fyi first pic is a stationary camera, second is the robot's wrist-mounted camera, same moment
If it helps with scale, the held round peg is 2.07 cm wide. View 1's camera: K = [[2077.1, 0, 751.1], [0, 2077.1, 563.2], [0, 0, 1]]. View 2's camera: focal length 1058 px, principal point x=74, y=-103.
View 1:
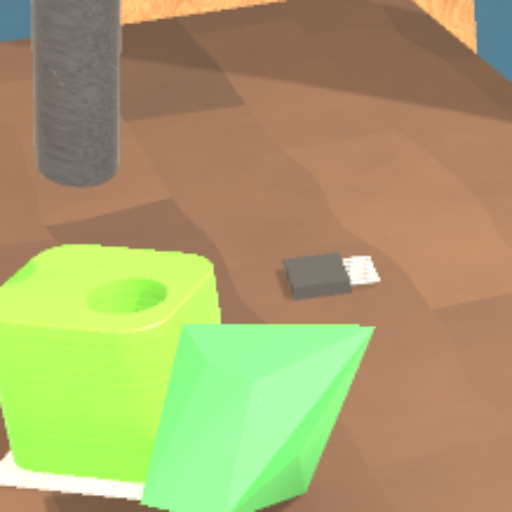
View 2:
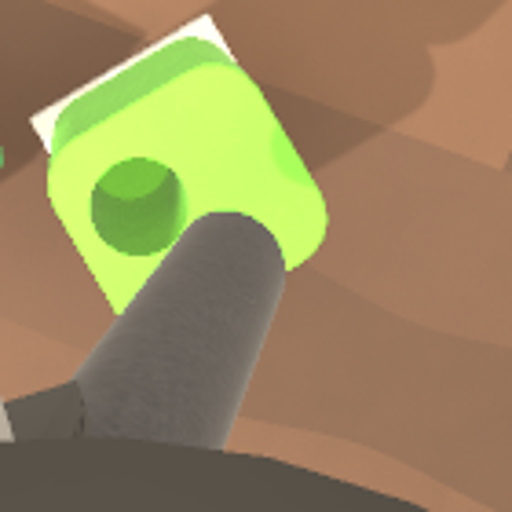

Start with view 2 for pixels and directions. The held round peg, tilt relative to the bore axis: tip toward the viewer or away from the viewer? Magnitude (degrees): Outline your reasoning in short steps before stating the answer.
Tip at x=229, y=266
50 mm back along its center line: x=169, y=375
If it were straight, that would be at x=282, y=392
The difference has a component of 42.1 px toward the viewer
At about 7.19 px/mm, that's 42.1 / 7.19 = 5.9 mm
Its back end leans asin(5.9 / 50) = 7° that way, so its tip points away from the viewer
So: Away, 7°
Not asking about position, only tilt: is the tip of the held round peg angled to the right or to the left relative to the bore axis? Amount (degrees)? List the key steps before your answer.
Tip at x=229, y=266
50 mm back along its center line: x=169, y=375
If it were straight, that would be at x=282, y=392
The difference has a component of 103.3 px to the left
At about 7.19 px/mm, that's 103.3 / 7.19 = 14.4 mm
Its back end leans asin(14.4 / 50) = 17° that way, so its tip points to the right
So: Right, 17°
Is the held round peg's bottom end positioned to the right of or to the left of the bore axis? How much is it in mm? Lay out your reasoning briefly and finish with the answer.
Tip at x=229, y=266, bore at x=139, y=207
Gap along the axis ≈ 32.7 mm
Pushed straight in, it lands at x=207, y=213
Its miss has a component of 63.1 px to the right
Scale that way ≈ 4.63 px/mm
Offset = 63.1 / 4.63 = 13.6 mm
So: Right, 13.6 mm
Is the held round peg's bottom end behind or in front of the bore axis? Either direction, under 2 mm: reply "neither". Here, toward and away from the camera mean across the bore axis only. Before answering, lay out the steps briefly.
View 2: tip at x=229, y=266, bore at x=139, y=207
View 1: tip at x=77, y=162, bore at x=126, y=295
Let g be the gap along the axis, d the offset away from view 2's camera, and s the offset to the right in view 2
s ≈ 13.6 mm
In view 2 it looks 13.6 mm out along the axis: 0.29 g + 0.95 d - 0.1 s = 13.6
In view 1 it looks 35.3 mm out along the axis: 0.91 g + 0.31 d + 0.28 s = 35.3
Solving: g = 32.6 mm, d = 5.8 mm
So: Behind
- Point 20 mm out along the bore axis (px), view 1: x=114, y=225
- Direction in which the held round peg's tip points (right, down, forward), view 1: [-0.22, 0.67, 0.70]
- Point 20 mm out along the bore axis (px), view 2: x=145, y=236
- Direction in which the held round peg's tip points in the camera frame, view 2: [0.31, 0.02, 0.95]
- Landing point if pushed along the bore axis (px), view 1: x=98, y=278
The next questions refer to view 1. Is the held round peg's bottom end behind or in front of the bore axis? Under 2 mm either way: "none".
Behind
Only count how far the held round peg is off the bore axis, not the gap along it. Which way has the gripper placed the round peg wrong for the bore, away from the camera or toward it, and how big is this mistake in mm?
Away from the camera, 13.4 mm.
